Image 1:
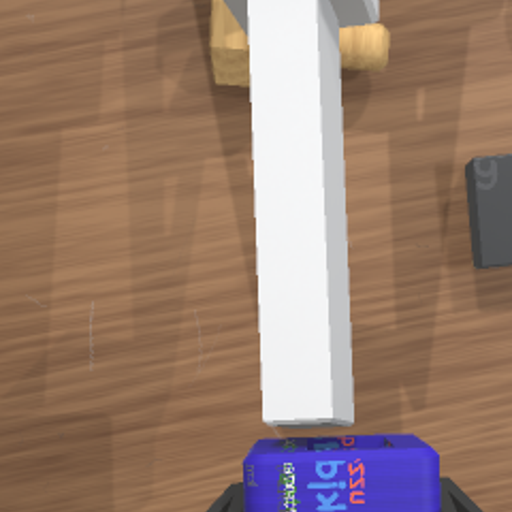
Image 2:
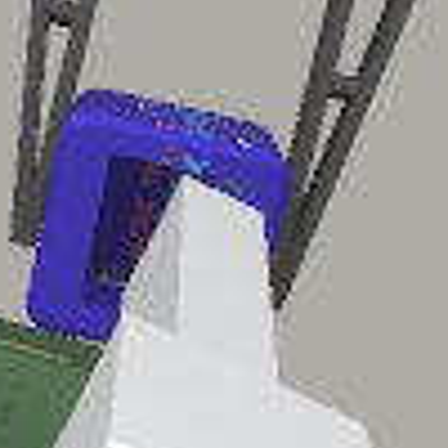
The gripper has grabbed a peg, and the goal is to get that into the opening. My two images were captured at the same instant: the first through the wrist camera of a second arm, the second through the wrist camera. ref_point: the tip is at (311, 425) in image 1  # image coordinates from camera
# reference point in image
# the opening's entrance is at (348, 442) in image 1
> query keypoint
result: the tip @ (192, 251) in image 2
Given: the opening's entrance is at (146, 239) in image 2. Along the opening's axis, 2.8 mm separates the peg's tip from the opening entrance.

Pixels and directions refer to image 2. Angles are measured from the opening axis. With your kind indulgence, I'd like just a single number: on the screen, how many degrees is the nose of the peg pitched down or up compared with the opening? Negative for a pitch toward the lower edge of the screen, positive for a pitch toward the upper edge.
+7°

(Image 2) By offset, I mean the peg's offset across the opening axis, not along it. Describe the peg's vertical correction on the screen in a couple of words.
Move it up

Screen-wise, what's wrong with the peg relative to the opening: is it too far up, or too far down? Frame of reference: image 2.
It's too far down on the screen.

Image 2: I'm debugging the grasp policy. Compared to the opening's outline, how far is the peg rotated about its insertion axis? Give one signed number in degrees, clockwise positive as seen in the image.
14°

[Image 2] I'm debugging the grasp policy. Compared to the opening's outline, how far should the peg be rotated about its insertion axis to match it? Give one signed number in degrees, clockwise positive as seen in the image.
-14°

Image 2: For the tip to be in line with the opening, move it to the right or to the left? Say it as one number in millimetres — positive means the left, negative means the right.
5

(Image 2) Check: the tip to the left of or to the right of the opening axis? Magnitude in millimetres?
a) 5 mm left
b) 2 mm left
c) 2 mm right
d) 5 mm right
d

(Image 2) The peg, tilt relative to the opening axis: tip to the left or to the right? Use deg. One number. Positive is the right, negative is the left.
2

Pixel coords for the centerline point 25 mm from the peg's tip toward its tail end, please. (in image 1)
(305, 263)

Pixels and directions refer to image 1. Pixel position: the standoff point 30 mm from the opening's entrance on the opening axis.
(341, 244)

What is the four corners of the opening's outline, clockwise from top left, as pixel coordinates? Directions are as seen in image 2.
(110, 152), (214, 176), (181, 324), (79, 302)

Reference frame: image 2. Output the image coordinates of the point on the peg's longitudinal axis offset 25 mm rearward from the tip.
(190, 320)

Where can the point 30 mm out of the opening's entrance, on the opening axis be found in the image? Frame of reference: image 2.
(144, 288)

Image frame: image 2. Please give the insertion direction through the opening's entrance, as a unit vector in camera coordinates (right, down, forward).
[-0.04, -0.25, 0.97]

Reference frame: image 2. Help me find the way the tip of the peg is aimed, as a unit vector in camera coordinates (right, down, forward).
[-0.01, -0.36, 0.93]

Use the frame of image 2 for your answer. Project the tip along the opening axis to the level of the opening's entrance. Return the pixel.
(192, 247)

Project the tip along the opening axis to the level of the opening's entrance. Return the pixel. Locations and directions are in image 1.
(311, 444)

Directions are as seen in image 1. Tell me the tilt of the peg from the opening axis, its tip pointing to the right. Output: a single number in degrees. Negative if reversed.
0
